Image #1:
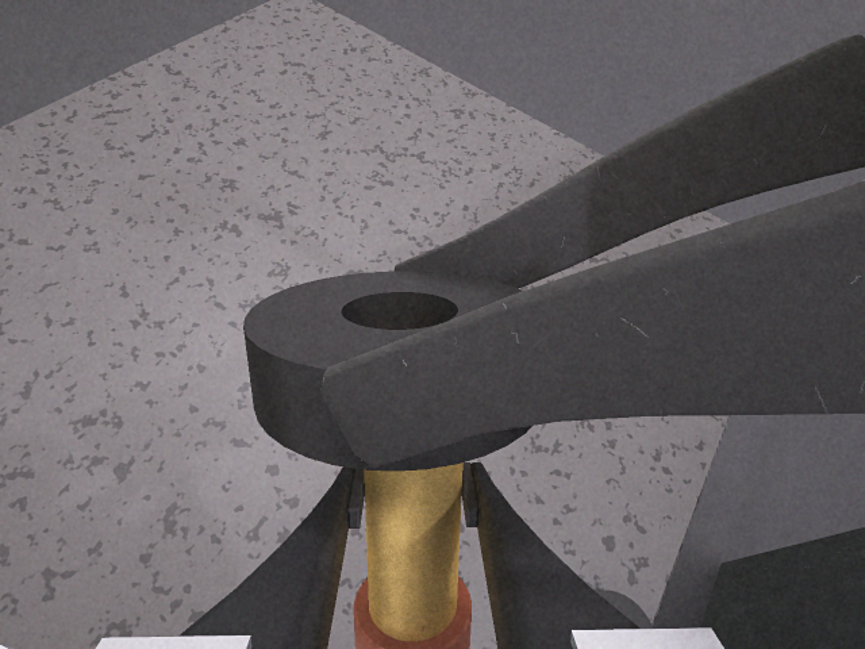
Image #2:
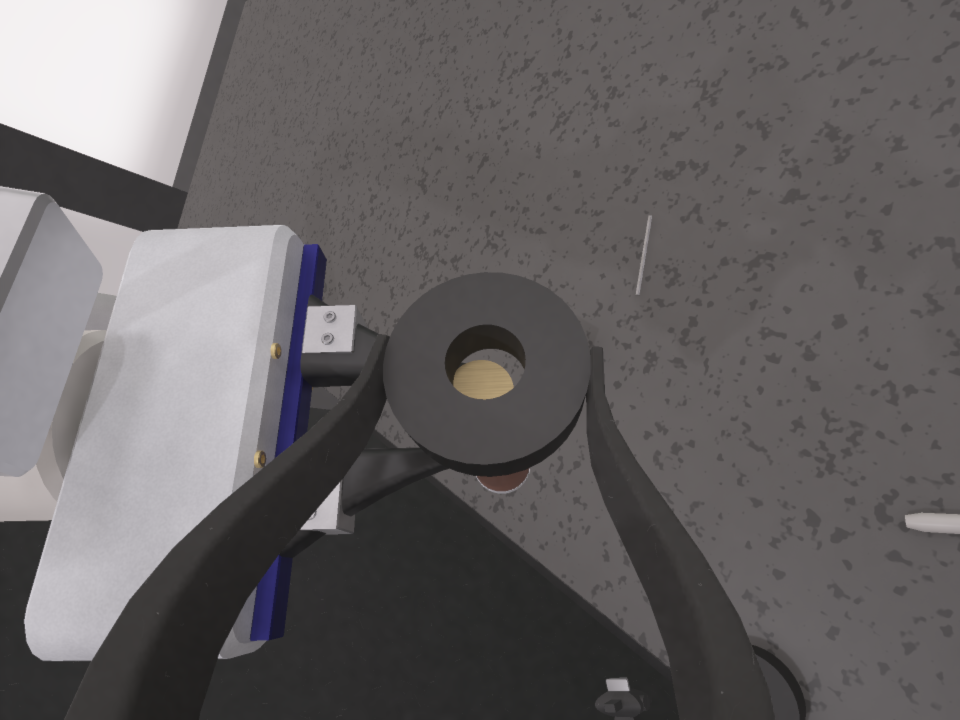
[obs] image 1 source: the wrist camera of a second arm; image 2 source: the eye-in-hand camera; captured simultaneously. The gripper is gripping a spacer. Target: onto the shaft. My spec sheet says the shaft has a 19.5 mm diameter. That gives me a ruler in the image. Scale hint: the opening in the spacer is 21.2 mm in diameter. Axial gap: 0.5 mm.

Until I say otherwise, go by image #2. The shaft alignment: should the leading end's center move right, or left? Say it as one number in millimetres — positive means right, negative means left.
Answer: -3.4
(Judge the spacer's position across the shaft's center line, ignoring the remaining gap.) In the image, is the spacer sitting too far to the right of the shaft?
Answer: Yes
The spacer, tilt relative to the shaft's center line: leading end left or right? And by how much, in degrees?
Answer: 0°
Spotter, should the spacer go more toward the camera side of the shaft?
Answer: Yes
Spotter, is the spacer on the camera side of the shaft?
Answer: No
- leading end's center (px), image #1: x=401, y=386
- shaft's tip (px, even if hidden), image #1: x=413, y=395
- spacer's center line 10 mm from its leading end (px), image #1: x=400, y=338
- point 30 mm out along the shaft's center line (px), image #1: x=414, y=237
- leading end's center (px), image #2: x=489, y=382
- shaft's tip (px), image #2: x=479, y=391
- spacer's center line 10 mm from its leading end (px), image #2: x=486, y=369
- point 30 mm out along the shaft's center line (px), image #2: x=467, y=348
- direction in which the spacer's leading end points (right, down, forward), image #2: [0.10, 0.40, 0.91]
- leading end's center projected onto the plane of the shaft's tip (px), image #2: x=489, y=382
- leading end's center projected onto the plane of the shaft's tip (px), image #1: x=401, y=388
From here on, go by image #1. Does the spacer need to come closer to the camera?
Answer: Yes.
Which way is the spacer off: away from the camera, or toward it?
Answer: away
